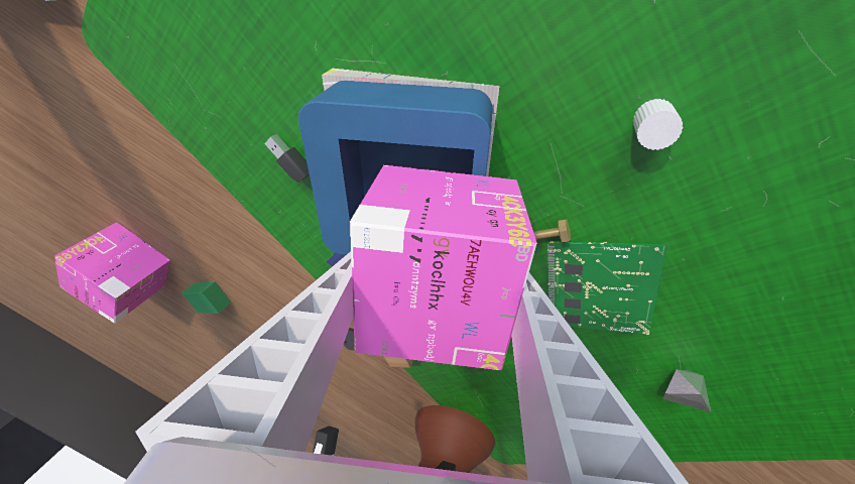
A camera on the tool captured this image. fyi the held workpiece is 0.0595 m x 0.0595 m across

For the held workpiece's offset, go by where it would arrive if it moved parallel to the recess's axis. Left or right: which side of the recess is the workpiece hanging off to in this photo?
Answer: right

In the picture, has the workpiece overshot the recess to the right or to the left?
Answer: It has overshot to the right.

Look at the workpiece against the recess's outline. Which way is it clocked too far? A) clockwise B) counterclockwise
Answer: A

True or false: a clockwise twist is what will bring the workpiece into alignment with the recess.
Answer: False

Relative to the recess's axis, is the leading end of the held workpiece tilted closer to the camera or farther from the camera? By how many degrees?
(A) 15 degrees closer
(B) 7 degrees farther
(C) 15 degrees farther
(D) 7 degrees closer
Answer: B

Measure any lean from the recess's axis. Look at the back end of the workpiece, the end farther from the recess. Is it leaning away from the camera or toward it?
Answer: Toward it

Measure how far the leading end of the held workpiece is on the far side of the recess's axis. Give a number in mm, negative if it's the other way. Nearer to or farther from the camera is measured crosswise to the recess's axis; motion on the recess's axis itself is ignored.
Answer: +3.3

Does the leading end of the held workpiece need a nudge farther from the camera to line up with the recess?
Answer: No

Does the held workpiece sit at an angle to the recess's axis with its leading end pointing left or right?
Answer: Left

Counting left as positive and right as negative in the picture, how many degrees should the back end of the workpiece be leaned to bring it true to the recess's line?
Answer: 2°

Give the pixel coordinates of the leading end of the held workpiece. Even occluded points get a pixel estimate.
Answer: (443, 229)

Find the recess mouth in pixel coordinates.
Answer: (406, 204)

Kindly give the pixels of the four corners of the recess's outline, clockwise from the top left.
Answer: (338, 138), (474, 149), (464, 259), (353, 246)

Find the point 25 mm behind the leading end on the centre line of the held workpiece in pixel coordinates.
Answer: (440, 257)

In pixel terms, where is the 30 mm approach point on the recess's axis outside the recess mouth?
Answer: (392, 239)

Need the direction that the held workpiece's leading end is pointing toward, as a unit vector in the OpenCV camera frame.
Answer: [0.08, -0.52, 0.85]

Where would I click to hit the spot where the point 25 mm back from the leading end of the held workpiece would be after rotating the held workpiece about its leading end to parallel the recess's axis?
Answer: (435, 262)

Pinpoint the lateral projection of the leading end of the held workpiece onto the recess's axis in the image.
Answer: (403, 211)

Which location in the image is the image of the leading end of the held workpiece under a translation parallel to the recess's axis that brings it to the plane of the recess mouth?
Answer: (445, 221)
